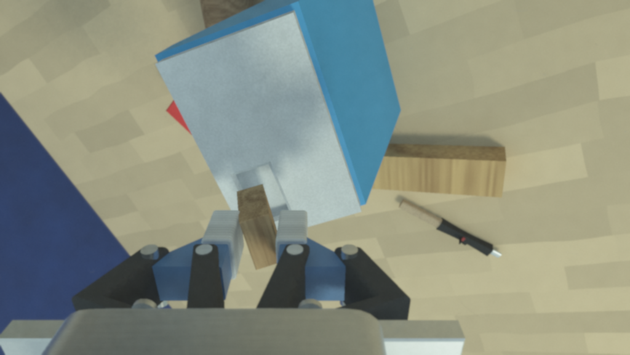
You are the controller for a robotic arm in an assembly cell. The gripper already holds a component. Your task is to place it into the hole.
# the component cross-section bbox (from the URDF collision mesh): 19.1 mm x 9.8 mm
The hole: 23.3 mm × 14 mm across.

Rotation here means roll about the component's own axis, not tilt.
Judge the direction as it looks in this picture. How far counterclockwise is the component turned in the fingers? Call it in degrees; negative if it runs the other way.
13

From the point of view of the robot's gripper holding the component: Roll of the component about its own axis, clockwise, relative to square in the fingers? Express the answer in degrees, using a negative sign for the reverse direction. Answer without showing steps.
-13

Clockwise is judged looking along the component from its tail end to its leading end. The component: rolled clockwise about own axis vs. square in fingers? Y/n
No
